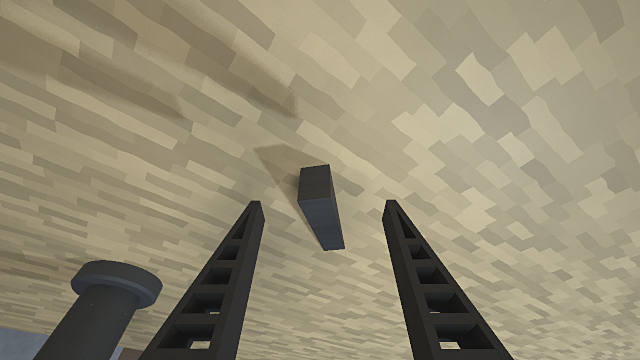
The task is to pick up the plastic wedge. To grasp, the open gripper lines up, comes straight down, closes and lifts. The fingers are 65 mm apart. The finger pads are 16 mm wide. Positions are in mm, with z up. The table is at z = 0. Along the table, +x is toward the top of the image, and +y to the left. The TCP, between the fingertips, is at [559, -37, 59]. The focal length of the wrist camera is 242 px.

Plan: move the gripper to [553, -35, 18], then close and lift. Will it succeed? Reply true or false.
false

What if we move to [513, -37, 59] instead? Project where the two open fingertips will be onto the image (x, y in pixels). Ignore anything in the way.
[273, 257] and [371, 256]

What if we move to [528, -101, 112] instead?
[391, 343] and [535, 343]

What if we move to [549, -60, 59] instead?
[306, 222] and [422, 222]

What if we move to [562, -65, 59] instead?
[313, 207] and [437, 206]
